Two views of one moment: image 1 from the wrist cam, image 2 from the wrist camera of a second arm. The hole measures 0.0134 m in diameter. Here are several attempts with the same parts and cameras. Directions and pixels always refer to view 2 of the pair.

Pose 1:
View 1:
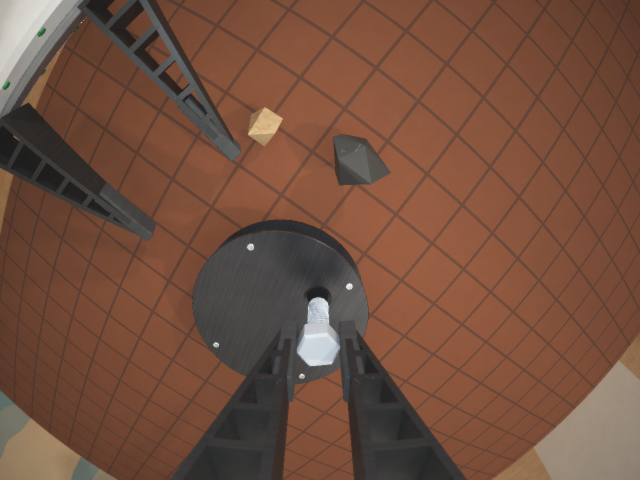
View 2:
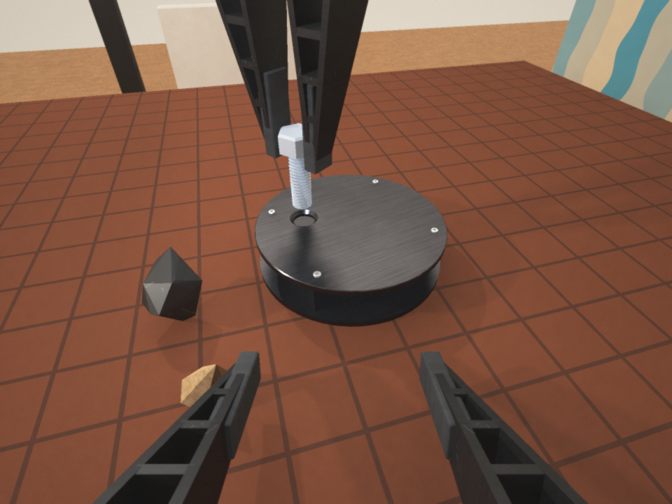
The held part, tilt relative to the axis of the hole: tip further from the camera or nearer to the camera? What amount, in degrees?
0°
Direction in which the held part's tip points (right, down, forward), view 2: [0.00, 0.76, 0.66]
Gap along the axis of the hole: 9.9 mm

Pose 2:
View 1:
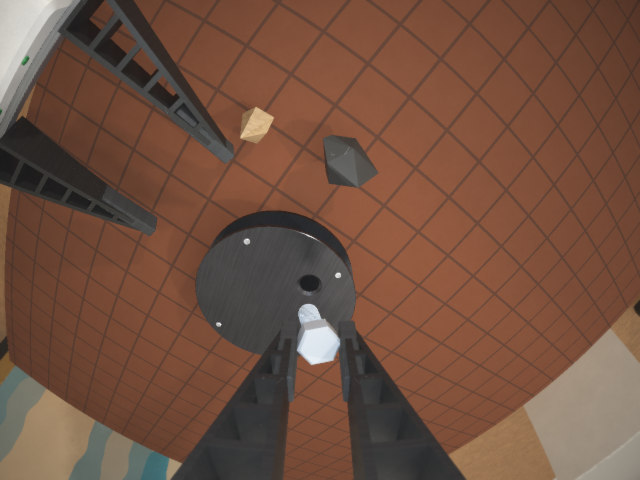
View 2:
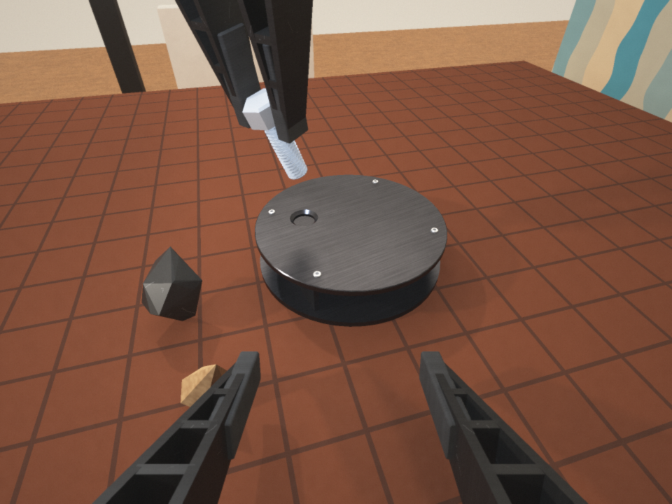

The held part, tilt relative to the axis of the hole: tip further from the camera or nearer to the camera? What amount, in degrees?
7° further
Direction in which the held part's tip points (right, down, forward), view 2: [0.30, 0.61, 0.73]
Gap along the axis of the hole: 31.8 mm

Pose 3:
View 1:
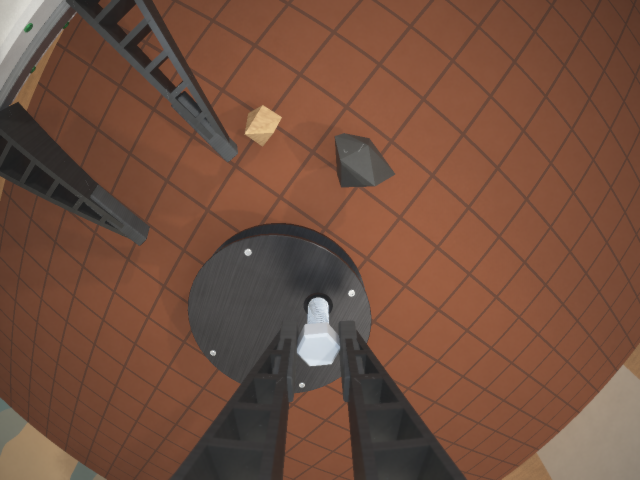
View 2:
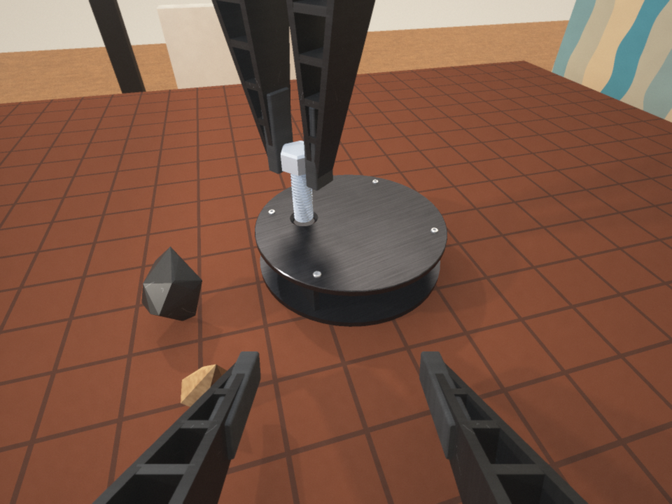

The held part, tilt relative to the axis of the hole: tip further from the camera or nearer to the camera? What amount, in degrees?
0°
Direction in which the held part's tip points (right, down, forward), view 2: [0.00, 0.75, 0.66]
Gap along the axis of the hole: 0.1 mm

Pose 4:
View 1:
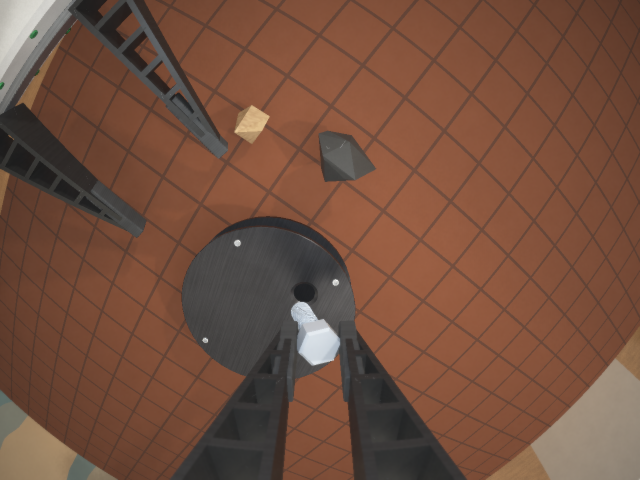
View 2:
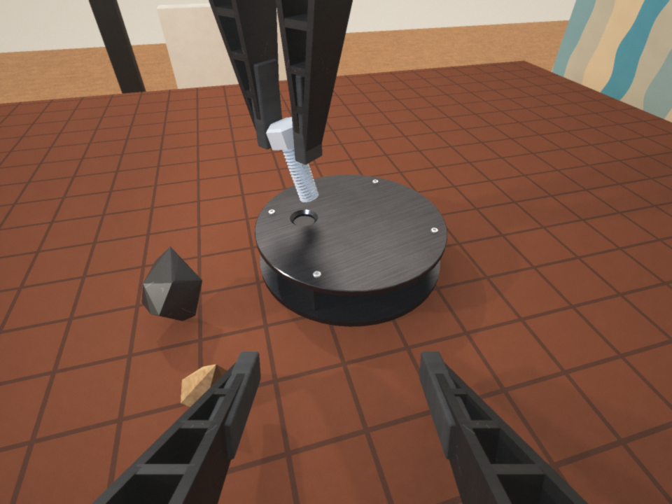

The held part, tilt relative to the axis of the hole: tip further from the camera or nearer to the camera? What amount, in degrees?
7° nearer
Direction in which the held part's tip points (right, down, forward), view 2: [0.26, 0.78, 0.57]
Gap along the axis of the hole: 13.0 mm
